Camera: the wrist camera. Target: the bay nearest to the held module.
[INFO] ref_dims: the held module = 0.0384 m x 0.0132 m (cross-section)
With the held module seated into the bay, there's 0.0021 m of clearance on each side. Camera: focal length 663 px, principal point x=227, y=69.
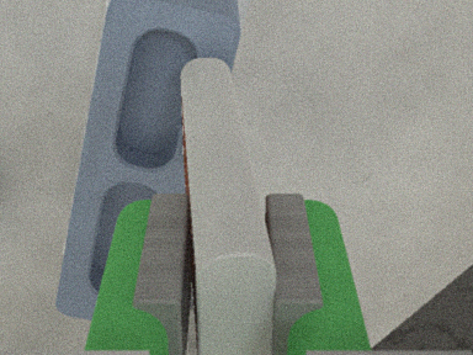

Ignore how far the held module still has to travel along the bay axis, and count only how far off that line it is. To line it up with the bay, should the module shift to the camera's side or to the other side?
the camera's side
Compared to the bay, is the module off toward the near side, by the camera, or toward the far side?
Toward the far side, 2 mm.
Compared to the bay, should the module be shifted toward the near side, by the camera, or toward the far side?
Toward the near side, 2 mm.
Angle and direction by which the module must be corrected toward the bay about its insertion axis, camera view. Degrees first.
13.4° clockwise
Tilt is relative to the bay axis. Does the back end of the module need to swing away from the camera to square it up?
No
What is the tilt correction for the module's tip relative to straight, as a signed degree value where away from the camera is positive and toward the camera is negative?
+3.9°
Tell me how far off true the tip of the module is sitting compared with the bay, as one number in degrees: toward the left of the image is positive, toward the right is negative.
5.4°
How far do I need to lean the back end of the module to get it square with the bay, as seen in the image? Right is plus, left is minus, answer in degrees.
-5.4°
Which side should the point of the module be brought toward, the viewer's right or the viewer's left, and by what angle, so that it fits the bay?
The viewer's right, 5.4°
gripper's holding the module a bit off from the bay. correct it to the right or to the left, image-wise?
to the left
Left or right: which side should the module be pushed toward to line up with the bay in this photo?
left
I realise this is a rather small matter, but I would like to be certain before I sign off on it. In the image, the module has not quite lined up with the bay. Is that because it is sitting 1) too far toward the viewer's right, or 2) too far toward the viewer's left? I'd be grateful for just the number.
1
